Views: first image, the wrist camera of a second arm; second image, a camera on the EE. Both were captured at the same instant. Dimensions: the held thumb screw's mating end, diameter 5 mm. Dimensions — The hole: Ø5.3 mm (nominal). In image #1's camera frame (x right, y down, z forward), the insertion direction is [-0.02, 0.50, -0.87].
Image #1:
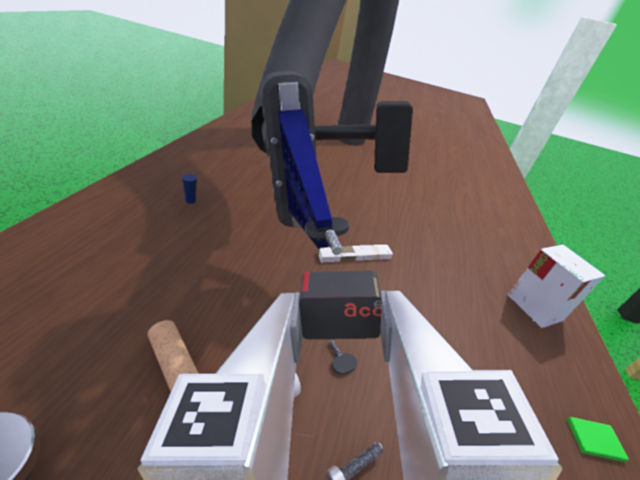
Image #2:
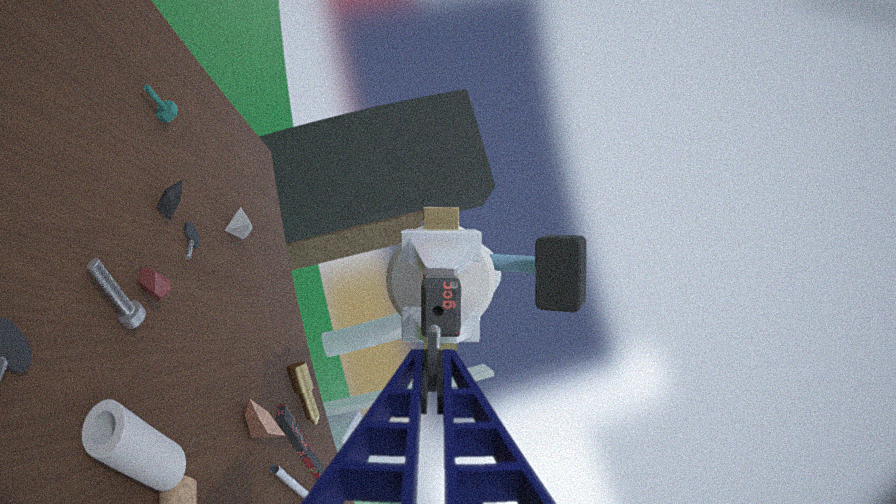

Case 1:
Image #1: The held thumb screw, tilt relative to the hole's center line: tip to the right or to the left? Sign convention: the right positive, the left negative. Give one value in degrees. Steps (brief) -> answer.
Tip at (337, 251)
10 mm back along its center line: (332, 240)
If it were straight, that would be at (337, 239)
The difference has a component of 4.5 px to the left
At about 2.12 px/mm, that's 4.5 / 2.12 = 2.1 mm
Its rear end leans asin(2.1 / 10) = 12° that way, so its tip points to the right
Final answer: 12
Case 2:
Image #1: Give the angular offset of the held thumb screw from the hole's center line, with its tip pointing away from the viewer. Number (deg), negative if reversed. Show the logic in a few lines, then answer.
Tip at (337, 251)
10 mm back along its center line: (332, 240)
If it were straight, that would be at (337, 239)
The difference has a component of 0.2 px away from the viewer
At about 1.82 px/mm, that's 0.2 / 1.82 = 0.1 mm
Its rear end leans asin(0.1 / 10) = 1° that way, so its tip points toward the viewer
Final answer: -1
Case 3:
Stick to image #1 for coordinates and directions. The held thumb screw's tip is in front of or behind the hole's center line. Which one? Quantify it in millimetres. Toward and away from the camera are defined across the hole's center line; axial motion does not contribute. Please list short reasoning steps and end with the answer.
Image #1: tip at (337, 251), hole at (340, 290)
Image #2: tip at (434, 330), hole at (438, 311)
Let g be the gap along the axis, d the offset away from image #1's camera, and s the offset to the right in image #1
s ≈ -0.7 mm
In image #1 it looks 17.6 mm out along the axis: 0.64 g - 0.77 d = 17.6
In image #2 it looks -1.4 mm across the axis (right is positive): -1.0 d - 0.01 s = -1.4
Solving: g = 29.2 mm, d = 1.4 mm
Final answer: behind, 1.4 mm
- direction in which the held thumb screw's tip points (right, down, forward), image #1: [0.19, 0.47, -0.86]
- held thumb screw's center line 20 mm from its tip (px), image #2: (433, 357)
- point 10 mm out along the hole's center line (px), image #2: (438, 316)
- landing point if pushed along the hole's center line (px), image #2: (434, 312)
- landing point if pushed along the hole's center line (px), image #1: (338, 293)
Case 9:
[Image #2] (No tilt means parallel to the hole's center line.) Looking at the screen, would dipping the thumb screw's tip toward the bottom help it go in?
Yes
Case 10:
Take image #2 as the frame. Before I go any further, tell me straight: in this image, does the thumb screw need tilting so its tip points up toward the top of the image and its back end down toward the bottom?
No
